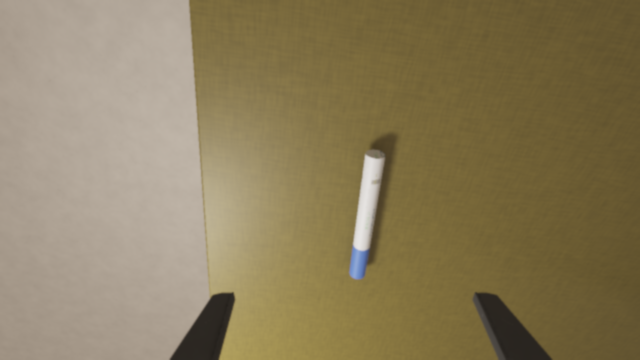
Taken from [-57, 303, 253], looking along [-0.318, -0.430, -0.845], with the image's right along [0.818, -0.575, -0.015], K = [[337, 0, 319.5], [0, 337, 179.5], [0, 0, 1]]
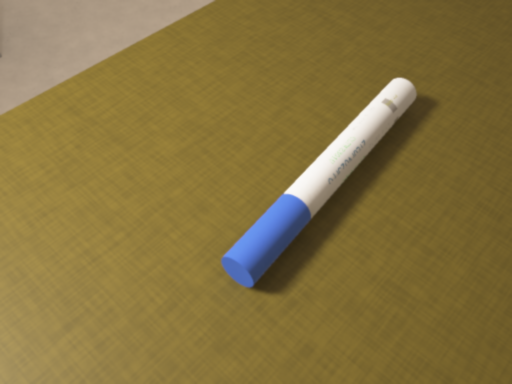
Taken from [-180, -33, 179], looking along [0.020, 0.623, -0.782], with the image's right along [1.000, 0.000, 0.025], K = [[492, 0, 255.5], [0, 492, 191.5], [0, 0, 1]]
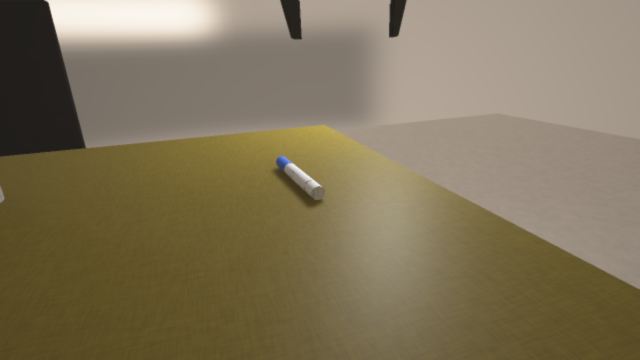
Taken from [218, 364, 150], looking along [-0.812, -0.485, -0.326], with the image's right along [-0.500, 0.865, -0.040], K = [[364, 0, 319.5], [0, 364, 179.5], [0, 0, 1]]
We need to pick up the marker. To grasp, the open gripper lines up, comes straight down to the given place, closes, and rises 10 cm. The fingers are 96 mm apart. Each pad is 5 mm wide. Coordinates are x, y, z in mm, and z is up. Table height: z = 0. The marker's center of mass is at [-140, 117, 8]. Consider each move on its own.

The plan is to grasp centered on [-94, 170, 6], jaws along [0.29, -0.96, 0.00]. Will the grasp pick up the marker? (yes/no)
no

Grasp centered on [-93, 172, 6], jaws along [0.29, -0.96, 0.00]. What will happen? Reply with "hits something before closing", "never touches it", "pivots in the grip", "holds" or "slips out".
slips out

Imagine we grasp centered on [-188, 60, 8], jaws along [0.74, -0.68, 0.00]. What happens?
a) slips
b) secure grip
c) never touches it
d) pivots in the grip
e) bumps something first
c

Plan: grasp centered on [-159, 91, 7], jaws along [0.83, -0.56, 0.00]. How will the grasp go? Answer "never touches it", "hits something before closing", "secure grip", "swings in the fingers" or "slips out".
secure grip

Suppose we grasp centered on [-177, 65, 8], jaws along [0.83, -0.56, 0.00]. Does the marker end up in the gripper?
Yes.

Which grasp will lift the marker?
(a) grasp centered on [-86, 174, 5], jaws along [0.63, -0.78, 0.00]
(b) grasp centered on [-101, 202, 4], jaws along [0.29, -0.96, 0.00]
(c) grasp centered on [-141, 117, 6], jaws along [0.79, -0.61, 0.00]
(c)

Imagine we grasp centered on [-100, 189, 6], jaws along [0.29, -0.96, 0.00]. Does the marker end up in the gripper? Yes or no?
No
